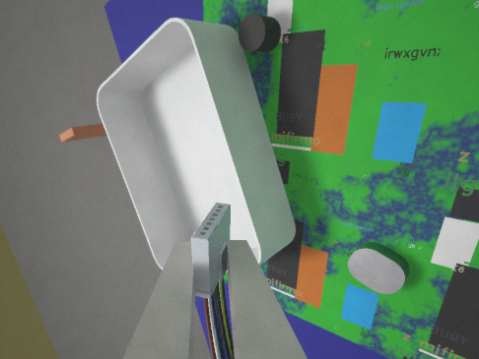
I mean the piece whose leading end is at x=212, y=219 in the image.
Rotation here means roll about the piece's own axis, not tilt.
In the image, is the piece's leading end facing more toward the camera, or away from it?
toward

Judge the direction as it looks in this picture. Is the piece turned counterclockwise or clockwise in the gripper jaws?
clockwise
